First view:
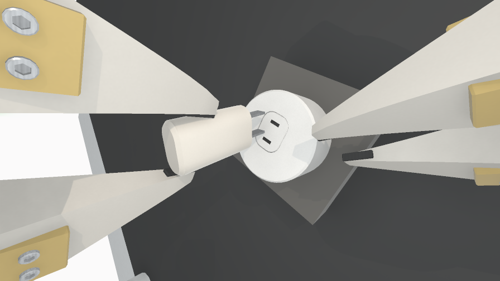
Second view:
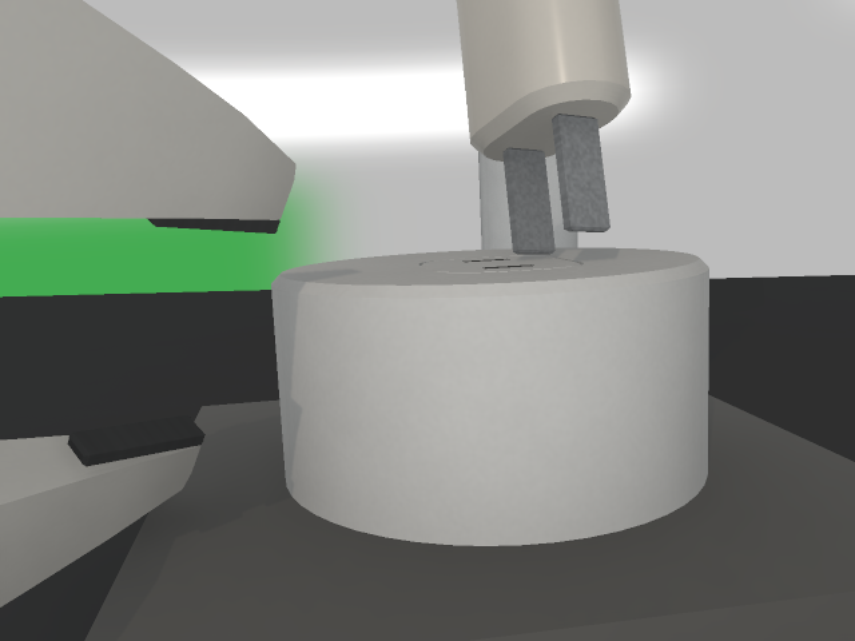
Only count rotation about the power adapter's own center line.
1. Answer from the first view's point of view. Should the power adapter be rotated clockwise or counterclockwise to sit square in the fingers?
Clockwise

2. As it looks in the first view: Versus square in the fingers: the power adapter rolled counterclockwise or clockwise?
Counterclockwise

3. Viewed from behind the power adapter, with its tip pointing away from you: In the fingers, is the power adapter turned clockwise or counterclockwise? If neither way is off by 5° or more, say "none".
Counterclockwise
